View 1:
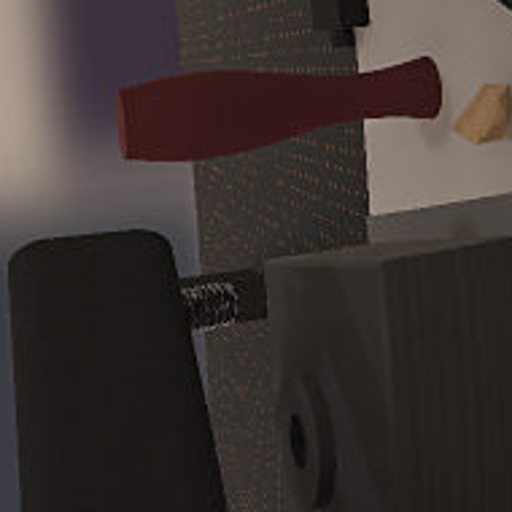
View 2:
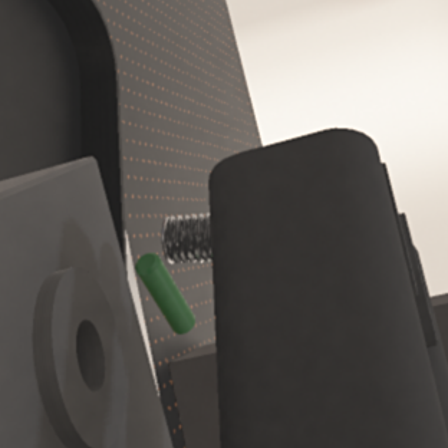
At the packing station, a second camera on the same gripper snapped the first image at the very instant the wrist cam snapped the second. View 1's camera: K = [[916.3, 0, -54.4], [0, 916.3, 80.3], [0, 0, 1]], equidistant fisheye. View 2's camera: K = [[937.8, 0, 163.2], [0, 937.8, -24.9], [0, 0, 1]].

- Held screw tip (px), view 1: [230, 302]
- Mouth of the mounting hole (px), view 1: [297, 441]
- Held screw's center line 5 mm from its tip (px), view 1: [195, 309]
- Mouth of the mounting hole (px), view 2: [90, 355]
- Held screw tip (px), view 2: [168, 240]
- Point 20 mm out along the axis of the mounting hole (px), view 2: [266, 316]
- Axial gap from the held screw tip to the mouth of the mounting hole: 6 mm
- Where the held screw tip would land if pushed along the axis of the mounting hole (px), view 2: [125, 250]
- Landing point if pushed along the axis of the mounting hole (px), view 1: [272, 296]
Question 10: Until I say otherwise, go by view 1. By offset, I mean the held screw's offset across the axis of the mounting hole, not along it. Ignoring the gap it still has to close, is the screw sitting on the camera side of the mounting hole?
No
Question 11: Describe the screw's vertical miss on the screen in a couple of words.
Too far up
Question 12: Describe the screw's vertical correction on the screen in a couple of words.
Move it down
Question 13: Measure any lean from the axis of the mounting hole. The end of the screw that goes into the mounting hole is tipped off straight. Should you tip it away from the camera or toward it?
toward
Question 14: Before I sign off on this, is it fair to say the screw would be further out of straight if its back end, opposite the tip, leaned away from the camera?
No
